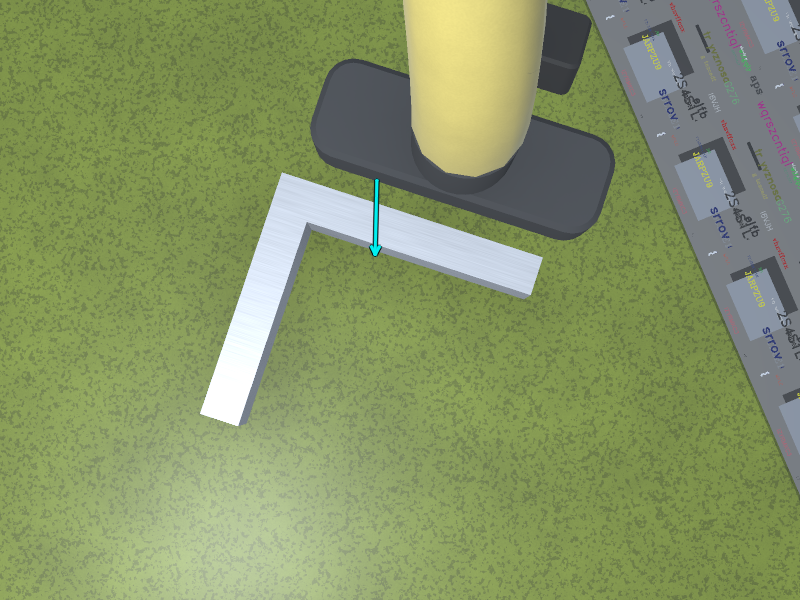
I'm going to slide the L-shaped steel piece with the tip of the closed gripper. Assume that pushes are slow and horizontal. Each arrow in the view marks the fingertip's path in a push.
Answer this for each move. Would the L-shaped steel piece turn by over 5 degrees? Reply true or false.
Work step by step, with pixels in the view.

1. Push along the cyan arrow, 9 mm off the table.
Center of mass: [341, 272]
Path: [376, 180] to [375, 254]
Looking along the push, its line passes 18 mm left of the center of mass.
Pushing on the left turns it clockwise.
Answer: true
